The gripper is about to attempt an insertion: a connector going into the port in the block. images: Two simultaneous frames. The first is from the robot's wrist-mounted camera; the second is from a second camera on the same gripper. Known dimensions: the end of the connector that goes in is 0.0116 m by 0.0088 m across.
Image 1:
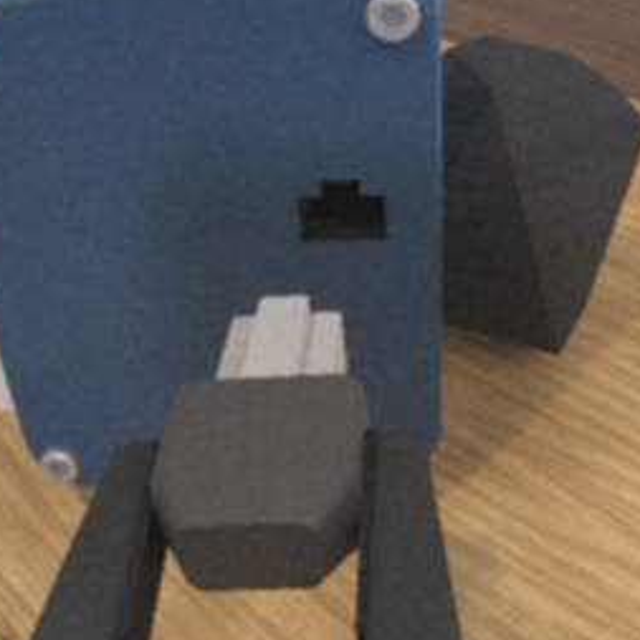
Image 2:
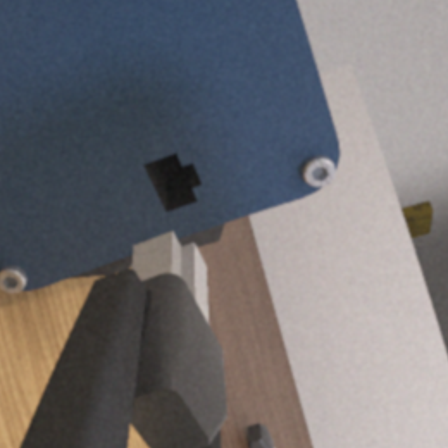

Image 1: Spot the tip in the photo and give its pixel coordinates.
(290, 339)
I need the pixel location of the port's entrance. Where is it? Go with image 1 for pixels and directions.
(342, 218)
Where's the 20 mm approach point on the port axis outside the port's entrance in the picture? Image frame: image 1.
(330, 291)
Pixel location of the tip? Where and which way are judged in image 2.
(168, 265)
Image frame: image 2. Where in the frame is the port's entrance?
(170, 183)
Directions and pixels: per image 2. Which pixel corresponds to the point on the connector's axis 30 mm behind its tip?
(166, 403)
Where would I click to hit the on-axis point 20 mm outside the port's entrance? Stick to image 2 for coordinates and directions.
(168, 238)
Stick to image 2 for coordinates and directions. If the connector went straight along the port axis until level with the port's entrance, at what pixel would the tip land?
(172, 167)
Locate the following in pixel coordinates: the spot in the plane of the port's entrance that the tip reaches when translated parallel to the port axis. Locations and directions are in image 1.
(317, 209)
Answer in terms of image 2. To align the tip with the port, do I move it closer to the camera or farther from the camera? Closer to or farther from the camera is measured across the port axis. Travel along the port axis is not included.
Farther
